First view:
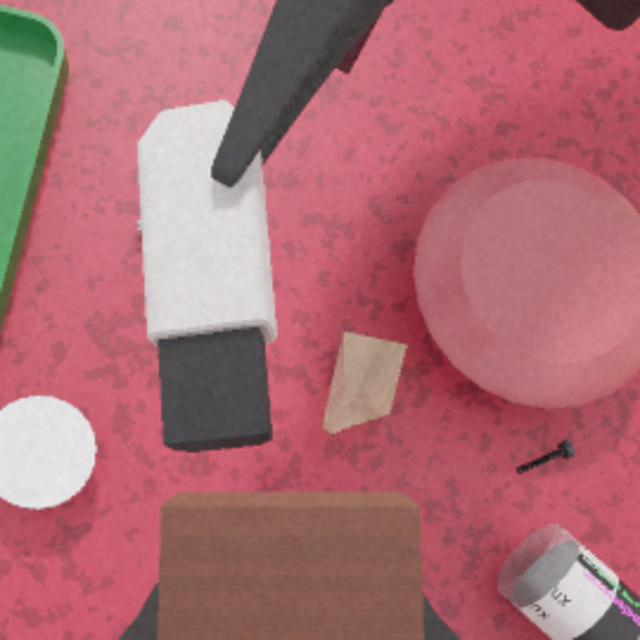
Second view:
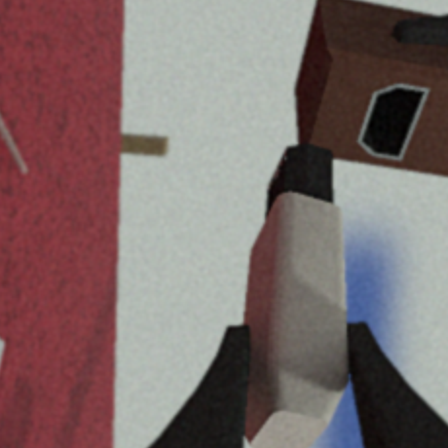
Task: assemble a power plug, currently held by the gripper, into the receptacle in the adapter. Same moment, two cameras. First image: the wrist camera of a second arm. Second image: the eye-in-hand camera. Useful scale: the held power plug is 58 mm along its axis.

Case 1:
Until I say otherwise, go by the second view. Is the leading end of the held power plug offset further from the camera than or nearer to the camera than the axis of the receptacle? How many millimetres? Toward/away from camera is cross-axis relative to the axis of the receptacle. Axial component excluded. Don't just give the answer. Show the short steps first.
The second view: leading end at x=297, y=171, receptacle at x=390, y=121
The first view: leading end at x=221, y=445, receptacle at x=283, y=503
Let g be the gap along the axis, d the offset away from the second view's camera, and s the offset to the right in the second view
s ≈ -21.5 mm
In the second view it looks 4.7 mm out along the axis: 0.56 g + 0.82 d + 0.11 s = 4.7
In the first view it looks 9.4 mm out along the axis: 1.0 g + 0.02 d + 0.05 s = 9.4
Solving: g = 10.4 mm, d = 1.5 mm
Answer: further, 1.5 mm

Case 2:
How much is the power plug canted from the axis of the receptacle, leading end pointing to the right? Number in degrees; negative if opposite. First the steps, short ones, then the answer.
Leading end at x=297, y=171
50 mm back along its center line: x=289, y=383
If it were straight, that would be at x=308, y=370
The difference has a component of 22.8 px to the left
At about 6.48 px/mm, that's 22.8 / 6.48 = 3.5 mm
Its tail end leans asin(3.5 / 50) = 4° that way, so its leading end points to the right
Answer: 4

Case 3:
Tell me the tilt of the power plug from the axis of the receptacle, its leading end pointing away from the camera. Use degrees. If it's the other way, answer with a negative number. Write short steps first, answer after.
If it were straight, the power plug would be seen about 37° from end-on
It's seen about 41° from end-on
Its tail end leans 41 - 37 = 4° further from the camera, so its leading end points nearer to the camera
Answer: -4

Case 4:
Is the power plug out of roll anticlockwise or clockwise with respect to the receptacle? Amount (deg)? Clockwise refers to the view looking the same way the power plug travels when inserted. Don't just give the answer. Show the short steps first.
Across its leading end, its midline runs from x=276, y=165 to x=316, y=178
Matched to the receptacle, that would run from x=276, y=168 to x=317, y=175
So it's rolled about 9° clockwise
Answer: clockwise, 9°

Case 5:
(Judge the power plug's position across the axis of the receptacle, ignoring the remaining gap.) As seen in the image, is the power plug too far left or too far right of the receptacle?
Too far left
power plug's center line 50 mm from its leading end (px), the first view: x=201, y=162
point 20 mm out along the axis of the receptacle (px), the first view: x=283, y=358
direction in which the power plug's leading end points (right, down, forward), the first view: [0.08, 0.98, -0.20]
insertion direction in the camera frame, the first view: [0.00, 0.99, -0.16]
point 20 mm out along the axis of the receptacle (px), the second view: x=405, y=177
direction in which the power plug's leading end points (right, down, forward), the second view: [0.04, -0.68, 0.73]
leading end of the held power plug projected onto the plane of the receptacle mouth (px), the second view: x=295, y=143
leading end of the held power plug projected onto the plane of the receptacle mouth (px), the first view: x=220, y=510

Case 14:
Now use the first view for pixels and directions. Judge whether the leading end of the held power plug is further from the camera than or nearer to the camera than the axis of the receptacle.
further
